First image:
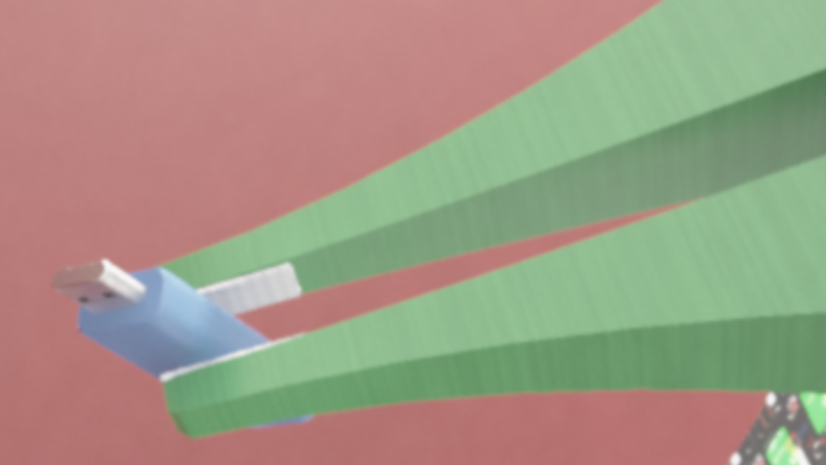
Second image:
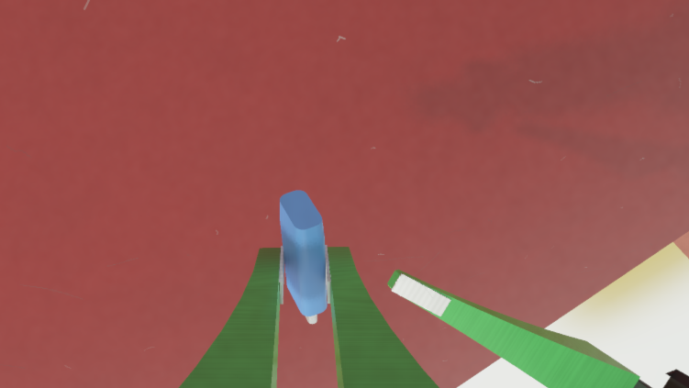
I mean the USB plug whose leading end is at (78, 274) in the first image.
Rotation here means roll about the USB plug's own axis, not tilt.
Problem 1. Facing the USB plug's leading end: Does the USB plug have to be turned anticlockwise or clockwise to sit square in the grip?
Anticlockwise
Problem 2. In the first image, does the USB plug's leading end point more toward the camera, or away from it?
Toward
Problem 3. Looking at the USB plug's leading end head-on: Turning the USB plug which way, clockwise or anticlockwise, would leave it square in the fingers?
Anticlockwise
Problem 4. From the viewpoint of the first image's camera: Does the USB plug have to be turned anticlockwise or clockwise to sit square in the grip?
Anticlockwise
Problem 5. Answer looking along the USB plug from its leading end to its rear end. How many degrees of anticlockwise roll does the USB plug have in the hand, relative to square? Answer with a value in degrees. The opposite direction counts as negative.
-23
